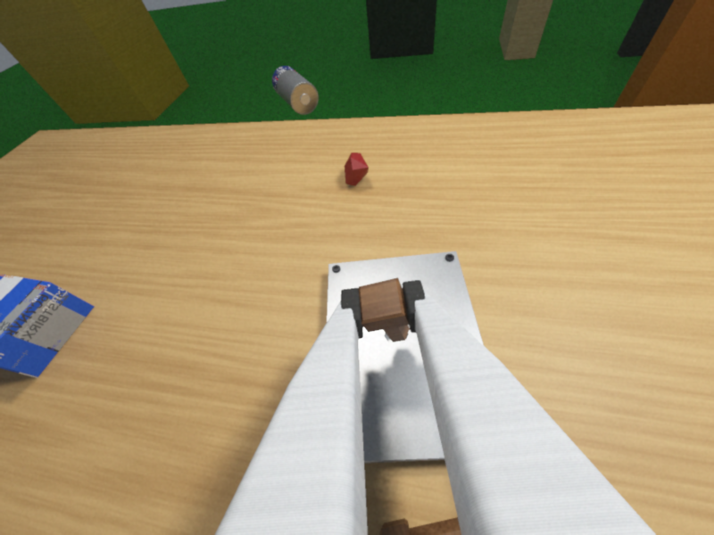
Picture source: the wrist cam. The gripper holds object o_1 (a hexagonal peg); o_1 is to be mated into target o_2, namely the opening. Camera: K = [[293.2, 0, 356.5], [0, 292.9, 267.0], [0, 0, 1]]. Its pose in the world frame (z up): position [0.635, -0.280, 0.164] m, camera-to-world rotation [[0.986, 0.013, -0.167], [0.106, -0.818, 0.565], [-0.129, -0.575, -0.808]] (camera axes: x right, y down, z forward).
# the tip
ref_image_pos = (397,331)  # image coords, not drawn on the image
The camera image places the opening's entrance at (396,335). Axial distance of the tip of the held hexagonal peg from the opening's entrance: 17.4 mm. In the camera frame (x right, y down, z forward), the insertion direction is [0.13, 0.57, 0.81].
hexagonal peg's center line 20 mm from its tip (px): (388,314)
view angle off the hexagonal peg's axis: 24°
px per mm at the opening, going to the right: 1.9
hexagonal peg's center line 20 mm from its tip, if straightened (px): (396,312)
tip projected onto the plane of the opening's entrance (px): (398,344)

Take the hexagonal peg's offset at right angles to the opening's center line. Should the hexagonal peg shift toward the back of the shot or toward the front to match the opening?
Toward the back

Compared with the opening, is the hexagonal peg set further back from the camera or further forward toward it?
Further forward

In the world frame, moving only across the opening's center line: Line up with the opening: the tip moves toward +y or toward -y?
+y

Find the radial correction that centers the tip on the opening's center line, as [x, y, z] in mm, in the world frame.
[-1.2, 5.1, 0.0]

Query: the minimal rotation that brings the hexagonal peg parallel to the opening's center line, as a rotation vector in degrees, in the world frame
[-2, 10, 0]

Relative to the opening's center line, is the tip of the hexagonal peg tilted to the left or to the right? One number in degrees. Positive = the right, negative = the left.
11

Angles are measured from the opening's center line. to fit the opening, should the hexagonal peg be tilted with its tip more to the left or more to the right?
left

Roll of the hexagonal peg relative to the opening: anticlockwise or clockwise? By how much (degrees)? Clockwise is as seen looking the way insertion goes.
2° anticlockwise
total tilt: 11°
